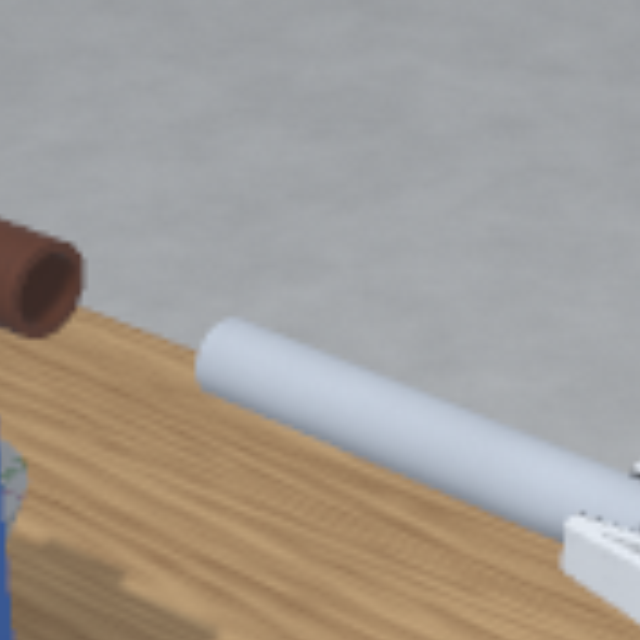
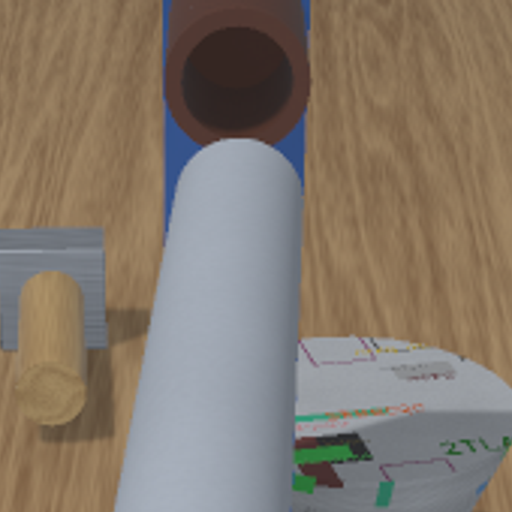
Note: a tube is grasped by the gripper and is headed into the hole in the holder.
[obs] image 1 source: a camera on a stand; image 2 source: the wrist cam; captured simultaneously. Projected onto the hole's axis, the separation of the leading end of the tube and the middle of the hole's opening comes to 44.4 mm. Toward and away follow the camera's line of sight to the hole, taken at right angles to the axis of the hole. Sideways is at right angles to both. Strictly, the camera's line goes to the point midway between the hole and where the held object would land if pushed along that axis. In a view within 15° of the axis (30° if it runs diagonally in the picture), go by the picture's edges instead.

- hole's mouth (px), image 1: (48, 290)
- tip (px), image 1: (224, 355)
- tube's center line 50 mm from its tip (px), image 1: (431, 441)
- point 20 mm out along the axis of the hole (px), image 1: (125, 319)
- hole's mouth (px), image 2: (237, 83)
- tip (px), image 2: (239, 201)
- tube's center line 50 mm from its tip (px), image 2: (217, 389)
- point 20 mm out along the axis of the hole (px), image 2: (238, 132)
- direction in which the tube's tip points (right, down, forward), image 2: [0.06, -0.55, 0.83]
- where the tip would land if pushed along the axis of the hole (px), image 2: (237, 82)
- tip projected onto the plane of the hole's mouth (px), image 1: (48, 290)

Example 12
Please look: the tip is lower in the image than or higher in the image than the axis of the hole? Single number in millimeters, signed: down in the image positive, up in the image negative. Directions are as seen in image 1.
-0.1

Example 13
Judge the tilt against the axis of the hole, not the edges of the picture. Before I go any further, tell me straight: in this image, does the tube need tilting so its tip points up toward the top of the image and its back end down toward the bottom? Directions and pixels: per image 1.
No

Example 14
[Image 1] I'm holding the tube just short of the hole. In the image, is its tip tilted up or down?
Up

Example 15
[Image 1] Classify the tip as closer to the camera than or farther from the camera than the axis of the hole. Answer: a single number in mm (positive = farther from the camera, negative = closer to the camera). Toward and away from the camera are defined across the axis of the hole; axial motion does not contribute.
-0.1

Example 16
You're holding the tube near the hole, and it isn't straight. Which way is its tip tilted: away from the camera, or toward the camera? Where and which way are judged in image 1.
away

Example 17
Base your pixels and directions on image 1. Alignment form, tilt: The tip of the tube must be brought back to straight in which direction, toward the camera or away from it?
The tip must be brought back 2° toward the camera.
